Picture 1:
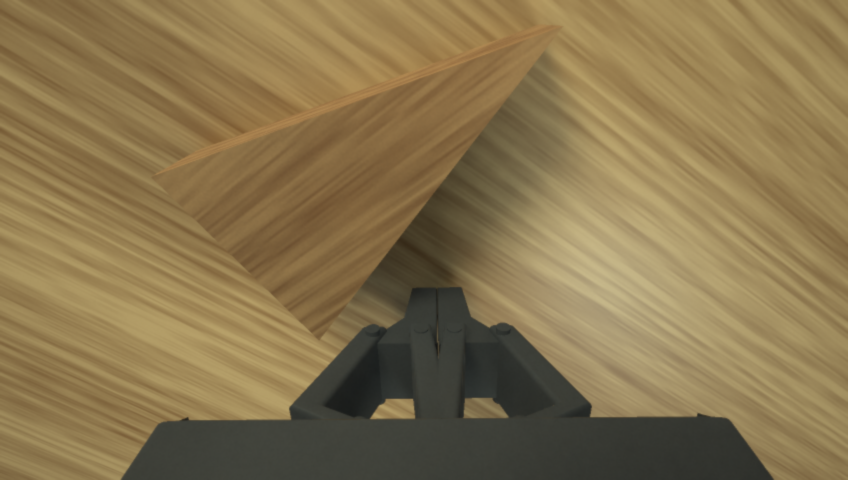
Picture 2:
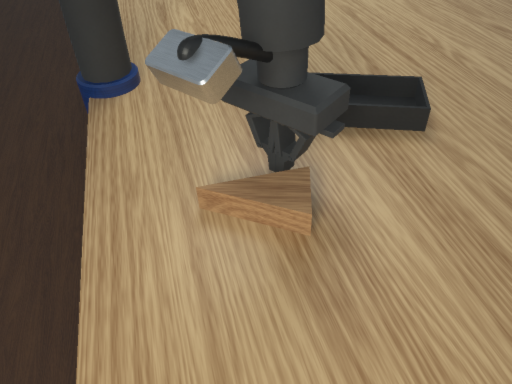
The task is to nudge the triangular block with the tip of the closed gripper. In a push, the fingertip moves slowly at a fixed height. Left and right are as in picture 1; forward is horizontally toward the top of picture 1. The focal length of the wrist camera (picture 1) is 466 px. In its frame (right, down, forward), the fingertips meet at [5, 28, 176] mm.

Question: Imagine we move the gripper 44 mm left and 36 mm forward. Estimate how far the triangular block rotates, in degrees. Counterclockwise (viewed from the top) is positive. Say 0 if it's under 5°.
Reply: -40

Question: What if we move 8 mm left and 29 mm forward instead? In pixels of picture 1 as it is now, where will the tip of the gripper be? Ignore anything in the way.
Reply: [415, 242]
